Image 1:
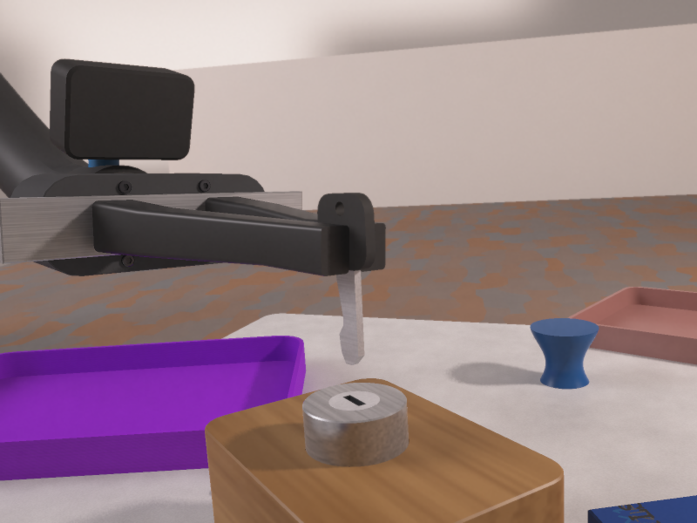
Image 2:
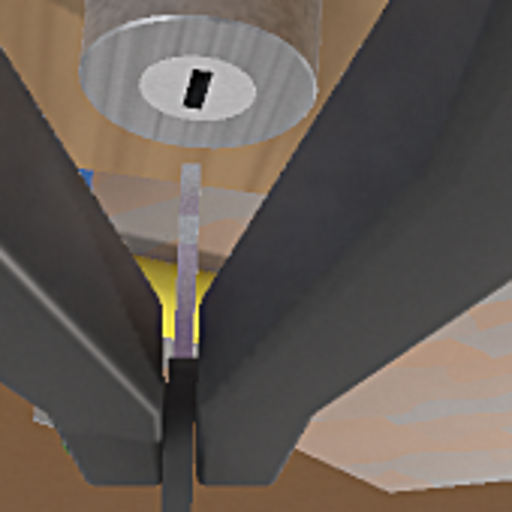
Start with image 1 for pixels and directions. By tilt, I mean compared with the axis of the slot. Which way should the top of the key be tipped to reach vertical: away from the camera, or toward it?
toward
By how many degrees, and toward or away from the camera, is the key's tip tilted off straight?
3 degrees, toward the camera.
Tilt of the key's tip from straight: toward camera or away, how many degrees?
Toward, 3°
